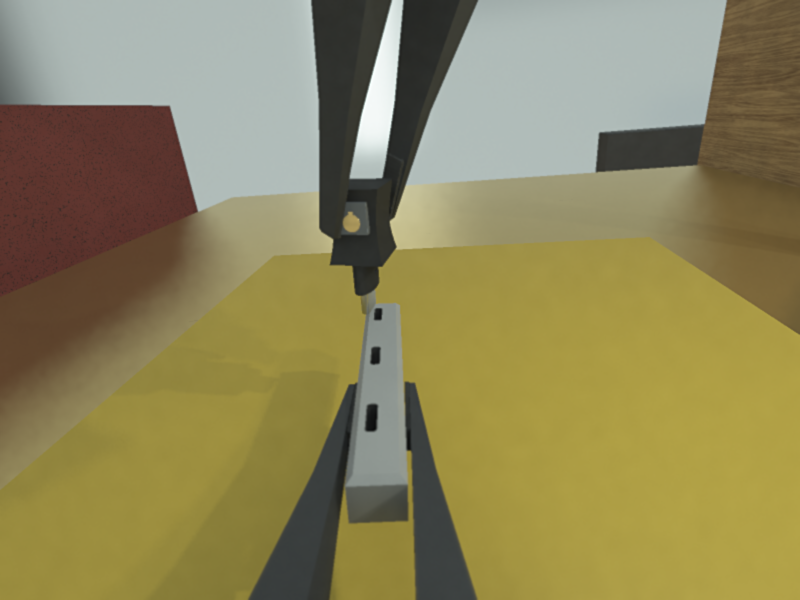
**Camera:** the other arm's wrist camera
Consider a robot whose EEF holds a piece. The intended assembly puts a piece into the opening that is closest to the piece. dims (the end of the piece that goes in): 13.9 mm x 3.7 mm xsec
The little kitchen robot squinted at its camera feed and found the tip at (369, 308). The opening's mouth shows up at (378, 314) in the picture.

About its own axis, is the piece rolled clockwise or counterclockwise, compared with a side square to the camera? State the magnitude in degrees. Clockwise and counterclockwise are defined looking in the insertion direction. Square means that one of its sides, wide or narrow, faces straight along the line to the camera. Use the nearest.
Clockwise, 18°
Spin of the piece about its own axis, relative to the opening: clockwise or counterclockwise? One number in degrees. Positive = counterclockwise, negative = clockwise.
-13
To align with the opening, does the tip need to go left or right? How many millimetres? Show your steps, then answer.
Tip at (369, 308), opening at (378, 314)
Gap along the axis ≈ 3.0 mm
Pushed straight in, it lands at (369, 314)
Its miss has a component of 8.6 px left
Scale that way ≈ 2.08 px/mm
Offset = 8.6 / 2.08 = 4.1 mm
Answer: Right, 4.1 mm
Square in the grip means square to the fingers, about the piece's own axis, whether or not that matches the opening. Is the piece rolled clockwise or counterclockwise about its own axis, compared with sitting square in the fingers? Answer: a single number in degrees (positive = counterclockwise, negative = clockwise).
26
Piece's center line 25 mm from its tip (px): (365, 258)
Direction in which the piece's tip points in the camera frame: [0.04, 0.91, 0.40]
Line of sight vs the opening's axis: 65°
